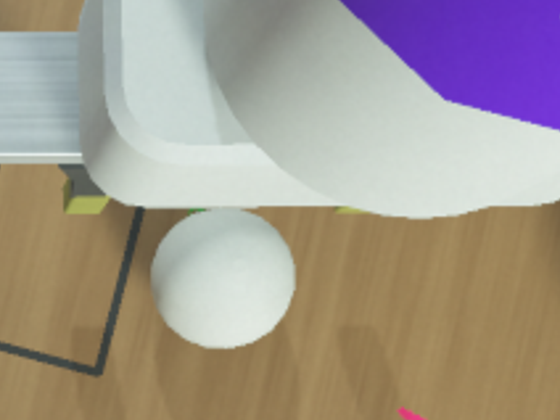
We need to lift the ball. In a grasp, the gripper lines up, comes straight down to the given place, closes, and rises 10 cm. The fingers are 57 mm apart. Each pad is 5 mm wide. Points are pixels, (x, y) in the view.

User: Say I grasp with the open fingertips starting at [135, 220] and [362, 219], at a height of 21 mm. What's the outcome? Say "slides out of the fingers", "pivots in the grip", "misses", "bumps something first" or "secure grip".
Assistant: slides out of the fingers
